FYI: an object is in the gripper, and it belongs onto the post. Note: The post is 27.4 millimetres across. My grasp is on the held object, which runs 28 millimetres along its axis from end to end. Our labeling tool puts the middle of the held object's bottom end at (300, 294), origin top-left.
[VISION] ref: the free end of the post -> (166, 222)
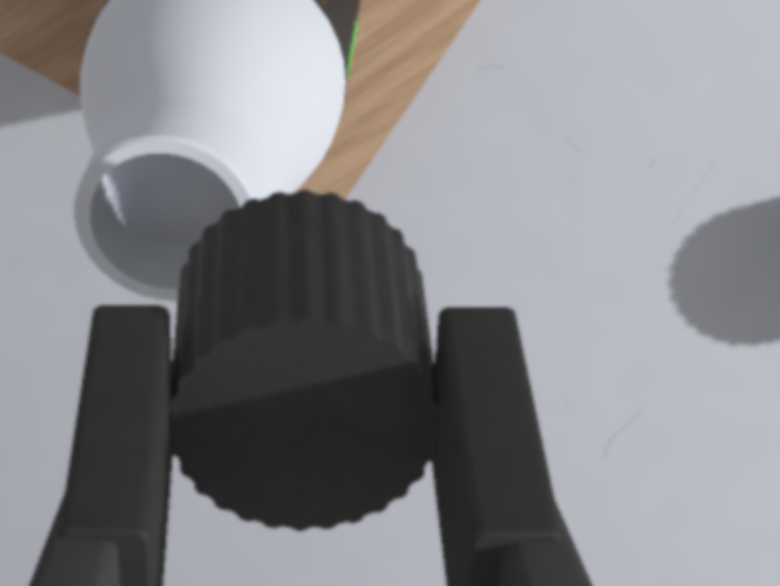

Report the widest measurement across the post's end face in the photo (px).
182 px
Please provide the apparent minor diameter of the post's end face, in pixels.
155 px
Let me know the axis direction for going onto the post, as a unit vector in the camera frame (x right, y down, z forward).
[0.12, -0.52, 0.85]
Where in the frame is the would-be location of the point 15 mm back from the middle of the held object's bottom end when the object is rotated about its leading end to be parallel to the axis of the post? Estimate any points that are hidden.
(289, 356)
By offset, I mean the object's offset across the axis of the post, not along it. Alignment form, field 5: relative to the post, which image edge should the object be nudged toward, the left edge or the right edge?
Left edge
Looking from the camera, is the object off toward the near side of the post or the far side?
Near side
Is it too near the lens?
Yes
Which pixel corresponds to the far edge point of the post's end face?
(149, 296)
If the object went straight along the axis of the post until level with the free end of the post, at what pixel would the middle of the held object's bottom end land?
(312, 230)
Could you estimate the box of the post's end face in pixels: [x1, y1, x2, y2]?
[76, 141, 256, 299]
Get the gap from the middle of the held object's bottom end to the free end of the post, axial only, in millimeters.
17.3 mm
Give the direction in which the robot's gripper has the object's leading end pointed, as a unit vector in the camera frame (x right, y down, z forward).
[0.00, -0.57, 0.82]
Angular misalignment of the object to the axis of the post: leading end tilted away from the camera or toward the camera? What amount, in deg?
toward, 2 degrees
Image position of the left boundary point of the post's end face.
(77, 199)
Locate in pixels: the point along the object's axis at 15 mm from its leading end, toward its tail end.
(302, 362)
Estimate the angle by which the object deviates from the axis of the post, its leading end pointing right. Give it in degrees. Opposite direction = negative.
-7
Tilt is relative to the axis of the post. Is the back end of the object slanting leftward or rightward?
It slants rightward.
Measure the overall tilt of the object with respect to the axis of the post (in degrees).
7 degrees
